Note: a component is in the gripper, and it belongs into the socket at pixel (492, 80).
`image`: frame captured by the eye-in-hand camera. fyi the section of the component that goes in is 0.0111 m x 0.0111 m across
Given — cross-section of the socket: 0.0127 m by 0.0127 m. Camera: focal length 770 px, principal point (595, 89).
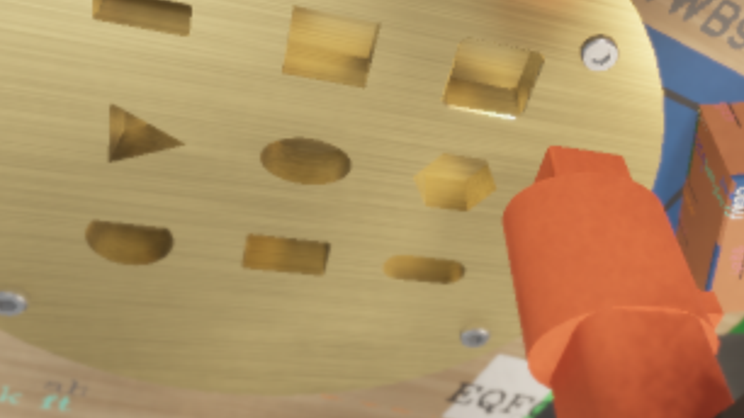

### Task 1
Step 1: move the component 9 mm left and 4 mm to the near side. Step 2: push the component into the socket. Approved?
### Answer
No. Tilt the component's tail end 3° left, pivoting on its leading end. Then make that move, and guide it straight in.
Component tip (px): (573, 179)
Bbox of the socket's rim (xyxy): [441, 37, 545, 118]
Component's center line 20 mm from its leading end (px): (607, 293)
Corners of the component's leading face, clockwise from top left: (549, 144), (621, 155), (595, 211), (525, 204)
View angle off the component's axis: 43°
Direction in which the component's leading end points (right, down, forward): [-0.22, -0.57, 0.79]
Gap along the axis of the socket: 20 mm
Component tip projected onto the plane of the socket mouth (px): (554, 92)
